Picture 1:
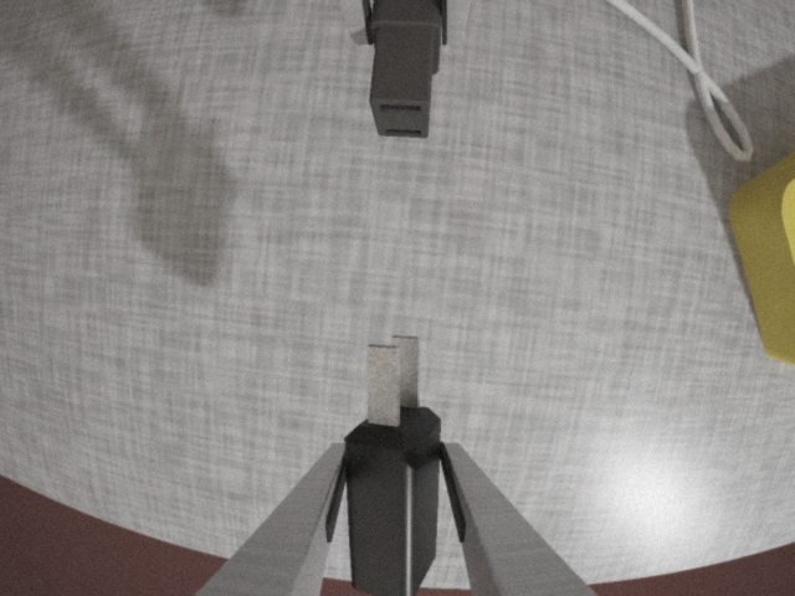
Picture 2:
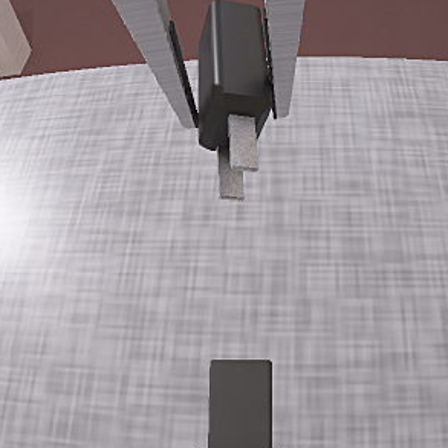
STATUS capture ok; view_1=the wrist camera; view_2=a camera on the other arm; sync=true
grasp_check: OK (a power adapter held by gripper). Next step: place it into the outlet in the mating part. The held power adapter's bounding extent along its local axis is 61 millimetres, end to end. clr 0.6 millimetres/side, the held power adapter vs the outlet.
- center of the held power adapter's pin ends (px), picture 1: [395, 340]
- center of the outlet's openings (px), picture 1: [401, 121]
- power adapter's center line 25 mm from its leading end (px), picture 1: [395, 452]
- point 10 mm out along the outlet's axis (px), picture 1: [397, 166]
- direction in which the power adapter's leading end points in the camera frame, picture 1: [0.00, -1.00, -0.06]
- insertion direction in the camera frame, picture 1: [0.08, -1.00, 0.00]
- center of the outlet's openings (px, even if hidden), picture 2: [243, 368]
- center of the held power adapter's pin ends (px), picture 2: [238, 185]
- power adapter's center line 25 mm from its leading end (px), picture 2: [233, 108]
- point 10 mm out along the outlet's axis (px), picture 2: [243, 321]
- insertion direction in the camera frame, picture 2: [-0.01, 0.93, -0.36]
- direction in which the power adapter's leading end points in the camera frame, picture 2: [0.06, 0.91, -0.42]
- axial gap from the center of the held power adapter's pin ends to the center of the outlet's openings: 45 mm
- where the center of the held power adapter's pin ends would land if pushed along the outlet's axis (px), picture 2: [234, 373]
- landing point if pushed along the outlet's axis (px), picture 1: [411, 130]
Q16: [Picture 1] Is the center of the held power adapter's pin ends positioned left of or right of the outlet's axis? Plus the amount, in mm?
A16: 2 mm right
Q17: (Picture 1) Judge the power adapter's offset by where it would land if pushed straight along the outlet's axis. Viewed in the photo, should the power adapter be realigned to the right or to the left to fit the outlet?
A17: Left
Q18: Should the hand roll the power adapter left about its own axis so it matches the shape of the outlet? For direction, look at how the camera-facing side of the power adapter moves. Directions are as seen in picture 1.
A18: no
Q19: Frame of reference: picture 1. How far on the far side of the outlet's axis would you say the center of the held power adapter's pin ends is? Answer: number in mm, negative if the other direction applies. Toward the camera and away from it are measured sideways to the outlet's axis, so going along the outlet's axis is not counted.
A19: 5
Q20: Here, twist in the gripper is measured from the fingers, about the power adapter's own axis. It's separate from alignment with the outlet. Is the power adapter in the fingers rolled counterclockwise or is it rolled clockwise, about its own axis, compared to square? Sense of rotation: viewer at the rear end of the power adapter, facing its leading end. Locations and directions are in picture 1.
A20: counterclockwise
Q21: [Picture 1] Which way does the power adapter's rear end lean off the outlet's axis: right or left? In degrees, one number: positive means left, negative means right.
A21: -4
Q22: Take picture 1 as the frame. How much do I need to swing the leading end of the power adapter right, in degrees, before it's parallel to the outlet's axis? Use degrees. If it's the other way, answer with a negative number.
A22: 4
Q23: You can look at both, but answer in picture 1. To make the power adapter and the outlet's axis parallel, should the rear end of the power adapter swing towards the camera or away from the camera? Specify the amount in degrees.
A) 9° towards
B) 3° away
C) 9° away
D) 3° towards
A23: D
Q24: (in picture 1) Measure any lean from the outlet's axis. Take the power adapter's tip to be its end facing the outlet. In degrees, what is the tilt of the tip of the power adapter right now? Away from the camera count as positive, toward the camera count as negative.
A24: -3°
